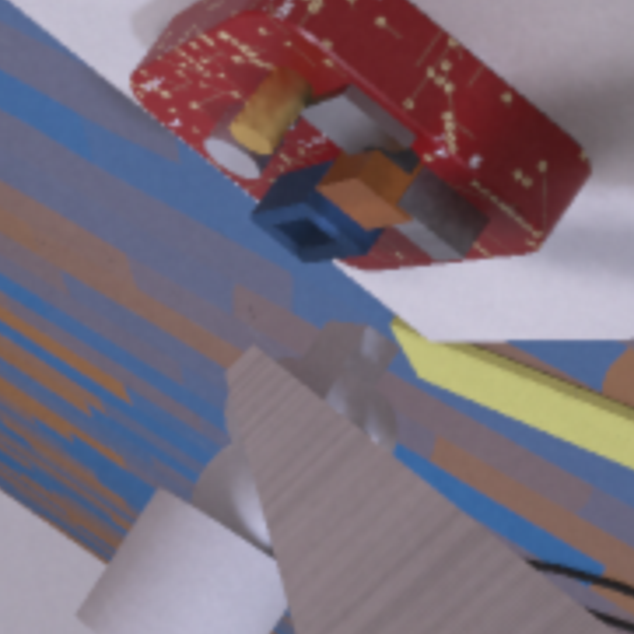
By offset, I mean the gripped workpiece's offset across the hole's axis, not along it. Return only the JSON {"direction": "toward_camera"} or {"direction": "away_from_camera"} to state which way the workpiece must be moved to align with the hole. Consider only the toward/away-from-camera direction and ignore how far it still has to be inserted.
{"direction": "away_from_camera"}
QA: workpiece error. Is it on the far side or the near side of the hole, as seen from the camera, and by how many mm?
Near side, 8.3 mm
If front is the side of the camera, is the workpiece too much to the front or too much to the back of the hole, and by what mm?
Too much to the front, 8.3 mm.
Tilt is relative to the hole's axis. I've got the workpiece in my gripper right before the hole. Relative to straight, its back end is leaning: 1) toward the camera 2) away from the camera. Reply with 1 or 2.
2
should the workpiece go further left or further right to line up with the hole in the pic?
further left
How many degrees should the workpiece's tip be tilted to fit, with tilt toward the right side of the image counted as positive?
2°
